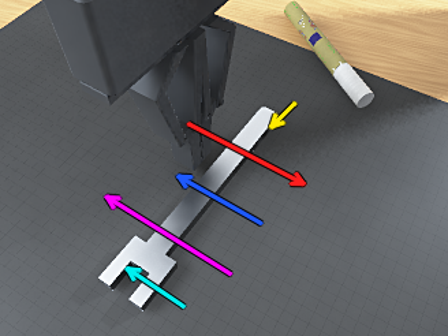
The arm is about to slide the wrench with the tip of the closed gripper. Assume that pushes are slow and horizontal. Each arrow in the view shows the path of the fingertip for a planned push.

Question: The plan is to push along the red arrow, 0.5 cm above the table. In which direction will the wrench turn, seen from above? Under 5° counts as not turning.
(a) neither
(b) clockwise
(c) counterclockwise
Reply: b
